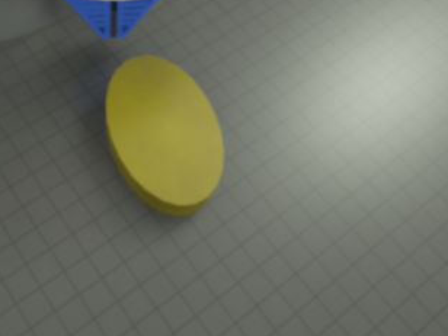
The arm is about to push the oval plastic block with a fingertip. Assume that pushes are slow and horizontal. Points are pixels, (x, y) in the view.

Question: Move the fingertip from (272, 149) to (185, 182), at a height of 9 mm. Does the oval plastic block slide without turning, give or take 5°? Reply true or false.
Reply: false
